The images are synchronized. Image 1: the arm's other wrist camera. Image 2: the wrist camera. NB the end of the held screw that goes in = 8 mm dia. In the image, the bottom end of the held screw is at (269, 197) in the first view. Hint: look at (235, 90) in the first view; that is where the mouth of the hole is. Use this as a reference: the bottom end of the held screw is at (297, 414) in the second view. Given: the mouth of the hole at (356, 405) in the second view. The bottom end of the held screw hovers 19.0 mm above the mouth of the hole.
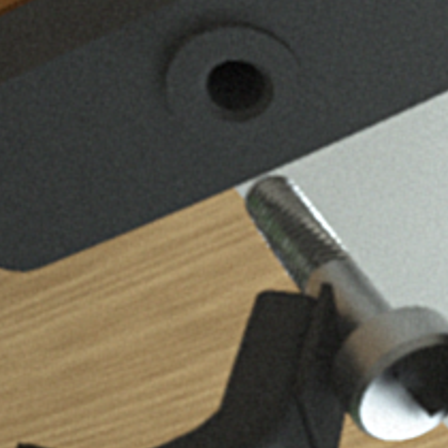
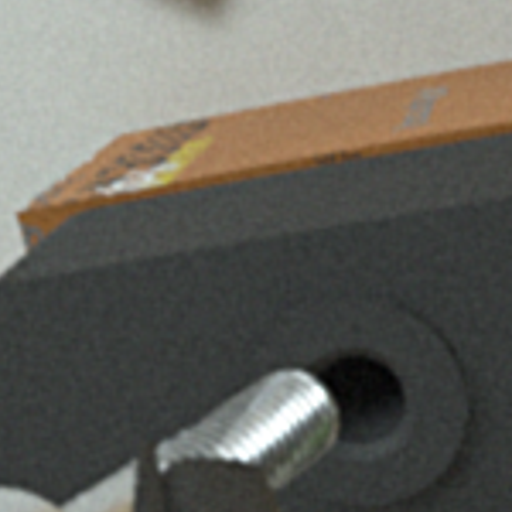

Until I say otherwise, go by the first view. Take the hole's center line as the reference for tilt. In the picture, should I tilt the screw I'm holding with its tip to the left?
No
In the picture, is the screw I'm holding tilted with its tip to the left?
Yes
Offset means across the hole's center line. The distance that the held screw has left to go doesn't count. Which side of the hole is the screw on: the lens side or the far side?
the far side
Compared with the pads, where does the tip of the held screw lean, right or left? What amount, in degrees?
Left, 37°
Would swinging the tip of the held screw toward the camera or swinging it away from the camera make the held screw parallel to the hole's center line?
Toward
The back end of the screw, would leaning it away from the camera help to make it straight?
Yes
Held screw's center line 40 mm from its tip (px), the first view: (412, 384)
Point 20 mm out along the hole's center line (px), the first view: (238, 168)
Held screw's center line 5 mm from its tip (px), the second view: (267, 435)
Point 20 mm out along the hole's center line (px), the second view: (323, 495)
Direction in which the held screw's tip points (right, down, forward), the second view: [0.58, -0.30, 0.75]
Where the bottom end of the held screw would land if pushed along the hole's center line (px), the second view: (332, 337)
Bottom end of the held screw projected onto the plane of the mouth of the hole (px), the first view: (262, 122)
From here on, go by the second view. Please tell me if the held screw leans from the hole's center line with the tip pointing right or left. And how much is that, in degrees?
Right, 18°
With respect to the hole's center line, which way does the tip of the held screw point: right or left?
Right
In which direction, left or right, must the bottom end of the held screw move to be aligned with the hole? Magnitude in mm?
Right, 5 mm
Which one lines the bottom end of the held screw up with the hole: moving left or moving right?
Right
